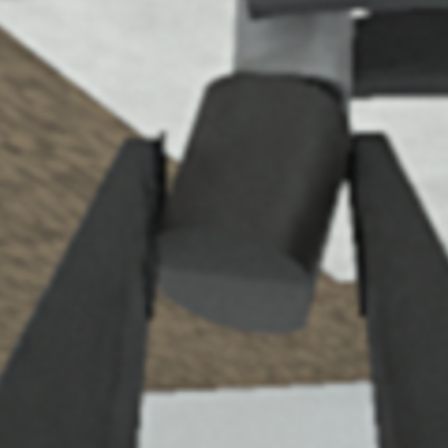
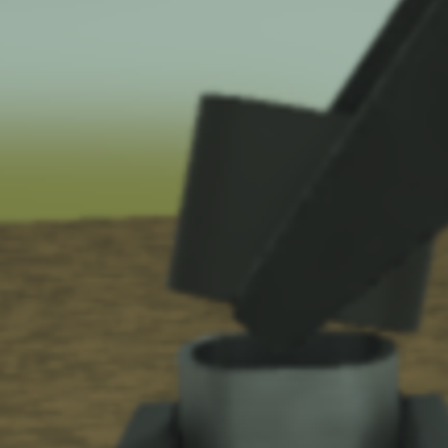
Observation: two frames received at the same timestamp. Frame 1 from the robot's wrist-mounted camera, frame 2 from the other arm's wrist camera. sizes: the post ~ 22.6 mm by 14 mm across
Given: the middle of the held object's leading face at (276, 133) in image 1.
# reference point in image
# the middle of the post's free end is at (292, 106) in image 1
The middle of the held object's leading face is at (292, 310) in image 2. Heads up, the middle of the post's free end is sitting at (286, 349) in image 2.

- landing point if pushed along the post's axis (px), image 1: (277, 104)
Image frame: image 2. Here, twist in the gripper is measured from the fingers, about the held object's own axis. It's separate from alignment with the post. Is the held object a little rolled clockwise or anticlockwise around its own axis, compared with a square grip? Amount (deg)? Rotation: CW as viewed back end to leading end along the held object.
clockwise, 2°
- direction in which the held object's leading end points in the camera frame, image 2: [-0.18, 0.98, 0.09]
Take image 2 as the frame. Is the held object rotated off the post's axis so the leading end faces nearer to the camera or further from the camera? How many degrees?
nearer, 12°
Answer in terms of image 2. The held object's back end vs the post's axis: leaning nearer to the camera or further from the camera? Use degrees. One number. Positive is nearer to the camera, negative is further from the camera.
-12
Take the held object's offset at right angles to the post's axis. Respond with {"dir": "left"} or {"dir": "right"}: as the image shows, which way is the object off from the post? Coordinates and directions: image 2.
{"dir": "right"}
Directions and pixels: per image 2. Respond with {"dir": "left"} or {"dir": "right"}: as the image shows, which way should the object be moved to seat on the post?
{"dir": "left"}
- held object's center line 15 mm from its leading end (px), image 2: (318, 167)
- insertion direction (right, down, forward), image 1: [0.02, -0.94, 0.33]
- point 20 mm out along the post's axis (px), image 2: (279, 156)
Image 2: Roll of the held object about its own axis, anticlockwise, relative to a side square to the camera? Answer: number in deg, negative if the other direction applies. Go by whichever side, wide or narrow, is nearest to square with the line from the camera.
-1
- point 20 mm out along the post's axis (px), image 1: (287, 270)
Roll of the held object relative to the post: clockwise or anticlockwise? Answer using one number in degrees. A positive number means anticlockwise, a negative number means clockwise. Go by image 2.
-2
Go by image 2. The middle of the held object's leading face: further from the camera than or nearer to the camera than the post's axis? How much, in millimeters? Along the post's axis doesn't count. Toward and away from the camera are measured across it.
further, 1.7 mm
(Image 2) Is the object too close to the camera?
No.
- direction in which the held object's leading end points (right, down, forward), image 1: [0.23, -0.83, 0.51]
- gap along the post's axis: 3.6 mm
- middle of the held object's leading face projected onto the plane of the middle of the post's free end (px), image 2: (293, 344)
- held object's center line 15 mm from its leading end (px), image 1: (243, 244)
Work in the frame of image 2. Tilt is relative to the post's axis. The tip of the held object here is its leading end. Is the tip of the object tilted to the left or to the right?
The tip is tilted to the left.
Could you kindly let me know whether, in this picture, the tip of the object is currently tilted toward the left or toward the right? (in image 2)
The tip is tilted toward the left.
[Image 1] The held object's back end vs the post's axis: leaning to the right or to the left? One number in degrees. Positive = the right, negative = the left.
-13
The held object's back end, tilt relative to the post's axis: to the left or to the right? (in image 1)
left
